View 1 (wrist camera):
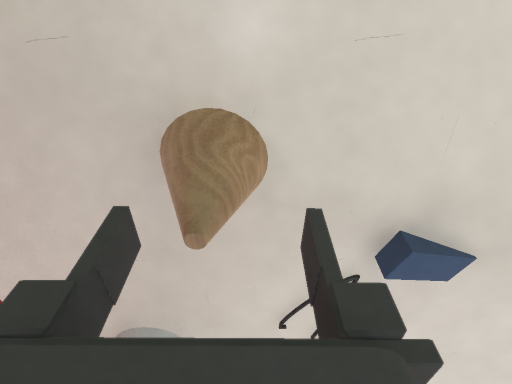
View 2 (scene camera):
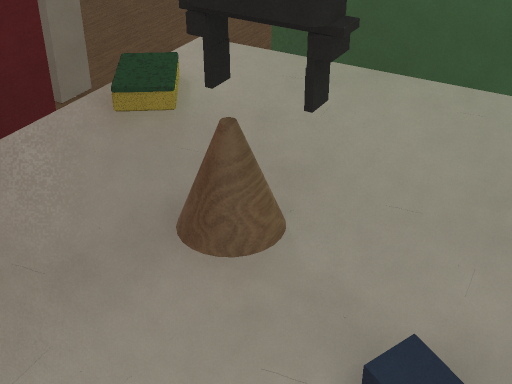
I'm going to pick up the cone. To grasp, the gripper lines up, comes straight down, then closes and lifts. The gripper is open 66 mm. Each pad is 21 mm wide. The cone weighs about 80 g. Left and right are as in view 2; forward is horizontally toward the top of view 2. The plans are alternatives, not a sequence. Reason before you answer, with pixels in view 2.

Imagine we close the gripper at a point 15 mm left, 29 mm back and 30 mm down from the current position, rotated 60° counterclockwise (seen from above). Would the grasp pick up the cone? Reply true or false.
Open fingertips: (191, 170) and (287, 145)
Their height above the table: 61 mm
Way in: clear.
The fingers overlap it by 9 mm from their tips.
They meet a corner or a slope.
That's too steep for friction to hold.
Answer: false

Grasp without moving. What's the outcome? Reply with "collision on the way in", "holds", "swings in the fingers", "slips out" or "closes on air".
Open fingertips: (221, 83) and (312, 104)
Their height above the table: 91 mm
Way in: clear.
Between the pads: nothing. They close 27 mm short of it.
Answer: closes on air

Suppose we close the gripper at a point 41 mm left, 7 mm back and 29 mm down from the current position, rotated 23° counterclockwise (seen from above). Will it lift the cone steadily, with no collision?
Open fingertips: (151, 137) and (252, 143)
Their height above the table: 62 mm
Way in: clear.
The fingers overlap it by 16 mm from their tips.
Width at the pads: 23 mm
Once gripped, the pads press on it about 20° from head-on.
Weight: about 80 g
Center of mass: (230, 196), 1 mm horizontally from the middle of where it's gripped
The pads can hold that.
Answer: Yes

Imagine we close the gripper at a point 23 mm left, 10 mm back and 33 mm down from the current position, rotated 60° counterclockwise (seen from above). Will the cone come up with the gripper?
Open fingertips: (182, 160) and (274, 137)
Their height above the table: 58 mm
Way in: clear.
The fingers overlap it by 20 mm from their tips.
Width at the pads: 26 mm
Once gripped, the pads press on it about 20° from head-on.
Weight: about 80 g
Center of mass: (230, 196), 1 mm horizontally from the middle of where it's gripped
The pads can hold that.
Answer: Yes.

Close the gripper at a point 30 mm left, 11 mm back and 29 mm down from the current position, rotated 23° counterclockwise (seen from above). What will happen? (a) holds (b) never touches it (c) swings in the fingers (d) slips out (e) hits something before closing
Open fingertips: (167, 139) and (269, 145)
Their height above the table: 63 mm
Way in: clear.
The fingers overlap it by 15 mm from their tips.
Width at the pads: 23 mm
Once gripped, the pads press on it about 20° from head-on.
Weight: about 80 g
Center of mass: (230, 196), 1 mm horizontally from the middle of where it's gripped
The pads can hold that.
Answer: a

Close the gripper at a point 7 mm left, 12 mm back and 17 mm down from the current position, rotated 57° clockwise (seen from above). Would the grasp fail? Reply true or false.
Open fingertips: (253, 105) and (256, 152)
Their height above the table: 74 mm
Way in: clear.
The fingers overlap it by 3 mm from their tips.
They only catch its edge, so the first finger pushes it aside.
Answer: true
